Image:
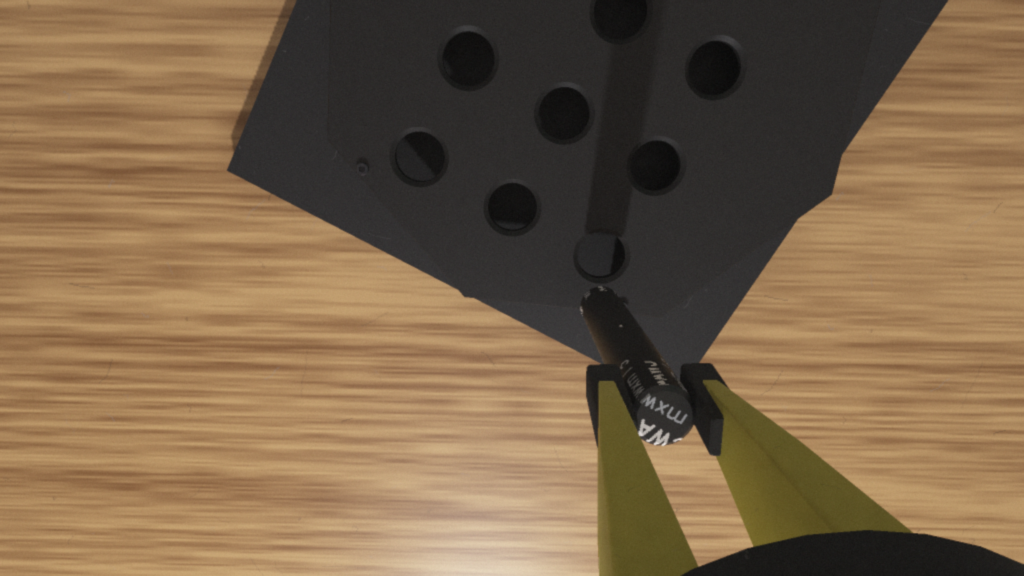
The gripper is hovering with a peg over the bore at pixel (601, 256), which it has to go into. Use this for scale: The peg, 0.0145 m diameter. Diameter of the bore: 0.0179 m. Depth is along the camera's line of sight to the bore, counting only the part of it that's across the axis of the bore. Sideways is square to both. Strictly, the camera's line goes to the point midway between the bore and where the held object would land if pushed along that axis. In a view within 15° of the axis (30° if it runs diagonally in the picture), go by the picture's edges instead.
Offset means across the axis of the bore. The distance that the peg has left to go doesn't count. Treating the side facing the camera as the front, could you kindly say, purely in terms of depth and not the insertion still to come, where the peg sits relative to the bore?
Behind it

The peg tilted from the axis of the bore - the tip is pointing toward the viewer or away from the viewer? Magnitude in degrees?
Away, 3.0°

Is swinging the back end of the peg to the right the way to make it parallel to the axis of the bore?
No

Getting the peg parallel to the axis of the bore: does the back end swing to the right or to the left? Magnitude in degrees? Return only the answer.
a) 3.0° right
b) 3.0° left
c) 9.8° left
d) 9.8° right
b
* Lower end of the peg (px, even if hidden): [600, 305]
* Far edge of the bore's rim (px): [610, 277]
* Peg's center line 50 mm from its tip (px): [626, 351]
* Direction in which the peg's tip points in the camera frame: [-0.02, -0.23, 0.97]
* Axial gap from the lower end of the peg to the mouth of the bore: 15.0 mm
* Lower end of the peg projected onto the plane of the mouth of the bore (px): [595, 292]
